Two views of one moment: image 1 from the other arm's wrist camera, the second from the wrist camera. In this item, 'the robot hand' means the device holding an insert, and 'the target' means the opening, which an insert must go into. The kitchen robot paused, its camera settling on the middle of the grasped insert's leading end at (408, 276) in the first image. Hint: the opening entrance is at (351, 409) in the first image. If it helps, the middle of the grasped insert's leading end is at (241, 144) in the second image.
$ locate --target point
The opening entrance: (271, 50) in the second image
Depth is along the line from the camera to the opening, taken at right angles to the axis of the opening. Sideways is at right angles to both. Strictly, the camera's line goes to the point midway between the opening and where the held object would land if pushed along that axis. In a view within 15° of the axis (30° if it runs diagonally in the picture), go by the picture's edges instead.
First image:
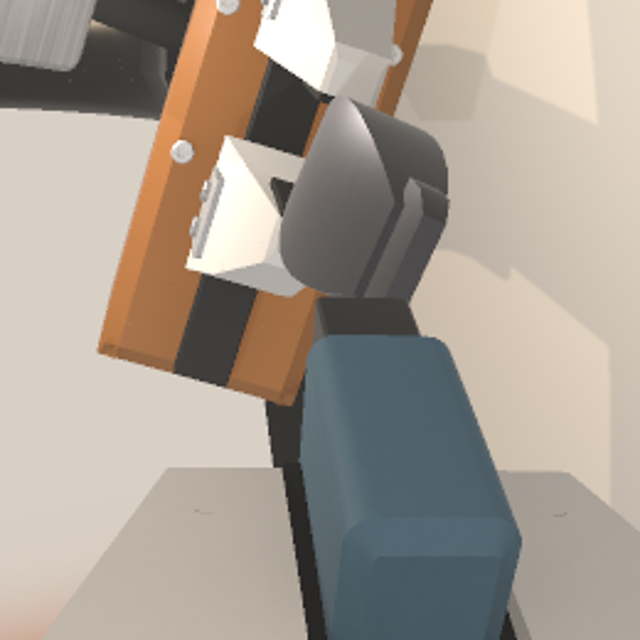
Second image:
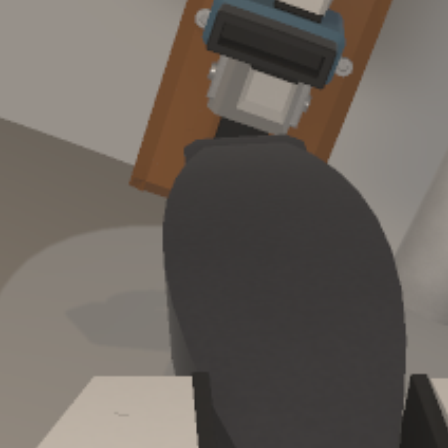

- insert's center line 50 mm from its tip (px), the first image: (345, 182)
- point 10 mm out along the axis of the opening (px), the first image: (336, 348)
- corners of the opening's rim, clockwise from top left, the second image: (224, 21), (325, 57), (317, 79), (216, 44)
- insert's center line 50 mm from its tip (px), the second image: (286, 333)
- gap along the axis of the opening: 25 mm
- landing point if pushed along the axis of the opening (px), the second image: (253, 99)
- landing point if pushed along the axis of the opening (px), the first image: (460, 411)

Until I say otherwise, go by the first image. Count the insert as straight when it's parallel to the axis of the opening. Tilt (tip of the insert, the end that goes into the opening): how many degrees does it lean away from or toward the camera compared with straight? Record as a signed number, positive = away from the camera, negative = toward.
-10°

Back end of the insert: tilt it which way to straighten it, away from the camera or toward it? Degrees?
Toward the camera, 10°

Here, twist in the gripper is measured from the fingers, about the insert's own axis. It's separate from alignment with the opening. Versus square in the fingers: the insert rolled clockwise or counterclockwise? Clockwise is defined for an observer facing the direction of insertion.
counterclockwise

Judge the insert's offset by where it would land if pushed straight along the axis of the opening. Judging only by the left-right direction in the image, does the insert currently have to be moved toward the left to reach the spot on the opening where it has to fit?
Yes

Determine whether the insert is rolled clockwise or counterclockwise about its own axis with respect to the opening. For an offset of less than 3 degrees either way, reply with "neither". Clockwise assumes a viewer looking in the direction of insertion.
counterclockwise

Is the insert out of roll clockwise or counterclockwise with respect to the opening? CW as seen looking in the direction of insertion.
counterclockwise
